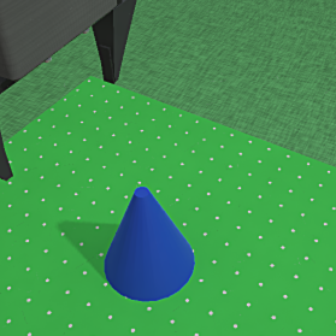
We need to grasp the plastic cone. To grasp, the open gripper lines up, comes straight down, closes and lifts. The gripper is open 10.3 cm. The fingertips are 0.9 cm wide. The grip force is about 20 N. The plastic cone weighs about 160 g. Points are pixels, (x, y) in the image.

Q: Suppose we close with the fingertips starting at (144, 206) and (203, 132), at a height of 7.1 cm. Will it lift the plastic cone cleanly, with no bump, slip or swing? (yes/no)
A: no
